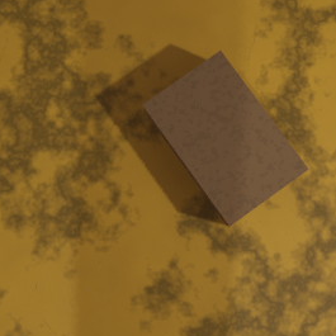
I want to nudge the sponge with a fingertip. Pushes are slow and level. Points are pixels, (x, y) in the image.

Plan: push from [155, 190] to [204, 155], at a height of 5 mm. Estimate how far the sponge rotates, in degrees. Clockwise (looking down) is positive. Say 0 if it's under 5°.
0
